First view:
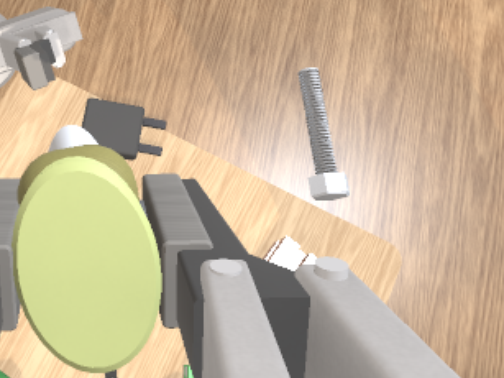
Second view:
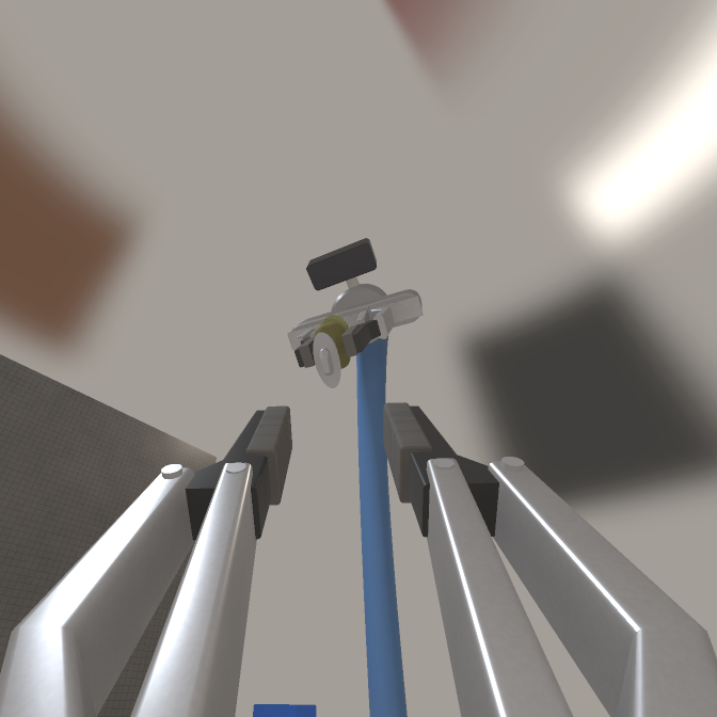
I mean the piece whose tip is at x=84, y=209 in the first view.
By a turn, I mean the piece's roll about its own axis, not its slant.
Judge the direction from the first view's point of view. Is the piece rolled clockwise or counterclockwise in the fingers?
Counterclockwise
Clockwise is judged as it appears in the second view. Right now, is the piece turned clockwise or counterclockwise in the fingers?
Clockwise
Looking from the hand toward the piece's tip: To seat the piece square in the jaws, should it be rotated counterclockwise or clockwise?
Clockwise
